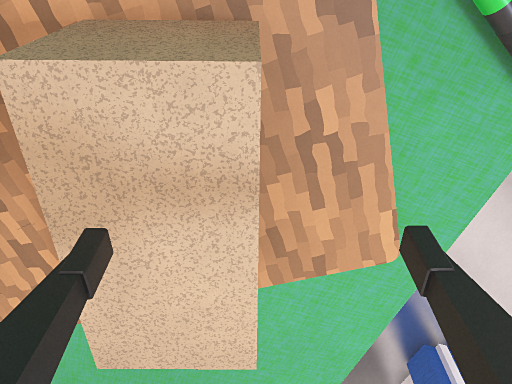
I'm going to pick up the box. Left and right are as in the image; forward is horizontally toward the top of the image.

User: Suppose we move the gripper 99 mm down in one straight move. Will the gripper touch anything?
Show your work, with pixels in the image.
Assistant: Path of the gripper's tip: (256, 239) to (255, 125)
Height above the table: 116 mm to 17 mm
After 31 mm, a finger hits the box at (130, 180).
Answer: Yes
